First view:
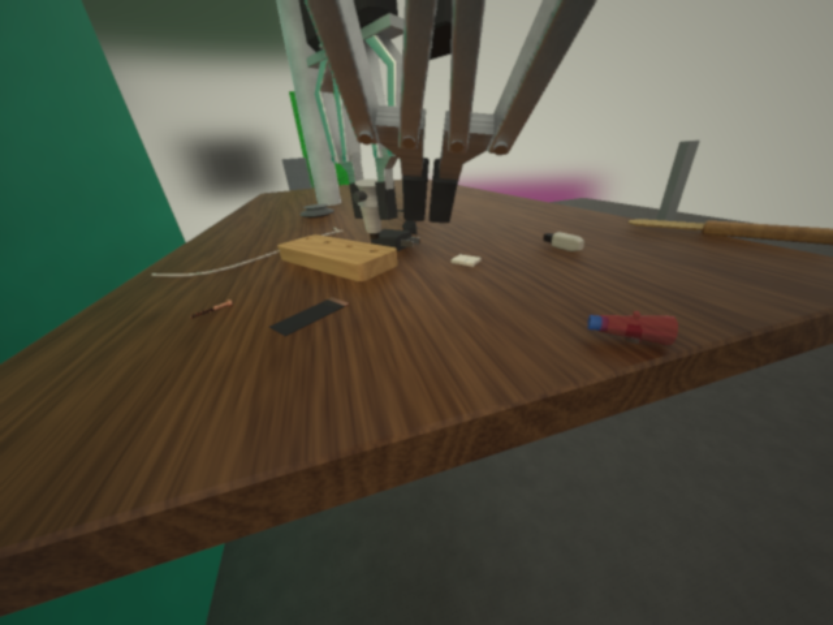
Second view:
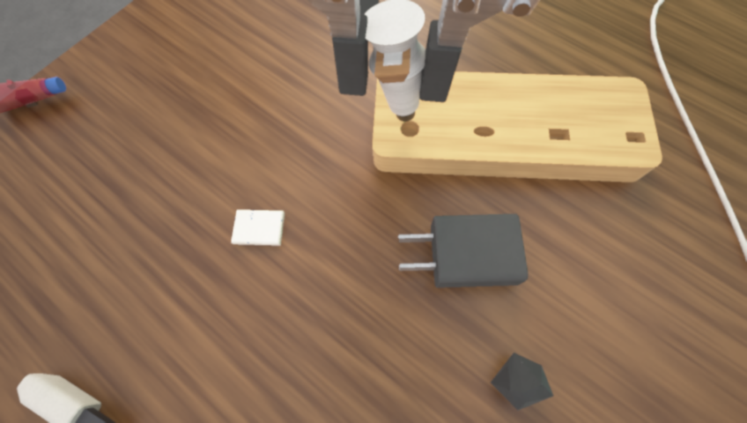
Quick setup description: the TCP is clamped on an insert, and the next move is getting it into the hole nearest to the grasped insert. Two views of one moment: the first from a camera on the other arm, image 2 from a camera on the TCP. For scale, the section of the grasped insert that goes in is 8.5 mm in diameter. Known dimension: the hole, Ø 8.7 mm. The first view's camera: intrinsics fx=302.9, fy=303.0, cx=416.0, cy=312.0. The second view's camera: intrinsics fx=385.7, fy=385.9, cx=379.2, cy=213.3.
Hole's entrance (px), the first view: (373, 250)
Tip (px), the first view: (374, 237)
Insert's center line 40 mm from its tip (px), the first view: (369, 190)
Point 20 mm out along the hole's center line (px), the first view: (370, 228)
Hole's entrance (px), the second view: (409, 128)
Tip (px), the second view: (405, 114)
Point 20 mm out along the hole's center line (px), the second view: (412, 102)
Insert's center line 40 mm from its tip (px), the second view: (394, 36)
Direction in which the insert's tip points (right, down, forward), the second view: [0.16, 0.44, 0.89]
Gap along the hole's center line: 12.1 mm
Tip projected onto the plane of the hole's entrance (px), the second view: (404, 129)
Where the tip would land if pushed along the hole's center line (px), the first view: (376, 250)
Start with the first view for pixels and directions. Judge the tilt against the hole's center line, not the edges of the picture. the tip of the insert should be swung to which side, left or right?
right
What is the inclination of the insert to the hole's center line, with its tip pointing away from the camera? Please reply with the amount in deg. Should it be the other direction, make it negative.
10
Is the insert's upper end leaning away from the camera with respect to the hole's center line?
No
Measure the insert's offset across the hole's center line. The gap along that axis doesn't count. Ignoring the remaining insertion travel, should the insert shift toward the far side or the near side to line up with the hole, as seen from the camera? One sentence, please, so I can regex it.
It should shift toward the far side.
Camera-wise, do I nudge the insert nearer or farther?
farther
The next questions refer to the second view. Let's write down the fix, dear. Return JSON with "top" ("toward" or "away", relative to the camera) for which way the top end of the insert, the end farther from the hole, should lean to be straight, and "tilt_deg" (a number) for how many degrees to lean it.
{"top": "toward", "tilt_deg": 5}
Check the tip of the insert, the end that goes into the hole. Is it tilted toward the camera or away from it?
Toward the camera
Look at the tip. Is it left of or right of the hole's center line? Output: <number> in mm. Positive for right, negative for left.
-2.4
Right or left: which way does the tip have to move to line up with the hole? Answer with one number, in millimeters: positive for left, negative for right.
-2.4
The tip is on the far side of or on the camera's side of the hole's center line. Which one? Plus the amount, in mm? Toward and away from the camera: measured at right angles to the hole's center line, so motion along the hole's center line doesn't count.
Camera's side, 0.8 mm
